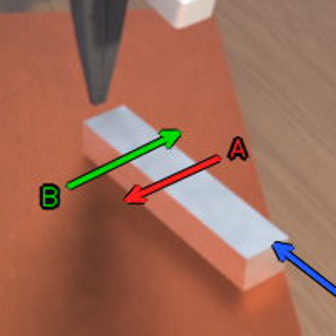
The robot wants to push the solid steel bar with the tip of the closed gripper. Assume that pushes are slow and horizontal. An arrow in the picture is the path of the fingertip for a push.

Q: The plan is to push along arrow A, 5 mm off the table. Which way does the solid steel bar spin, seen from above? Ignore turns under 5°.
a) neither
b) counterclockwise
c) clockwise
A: b
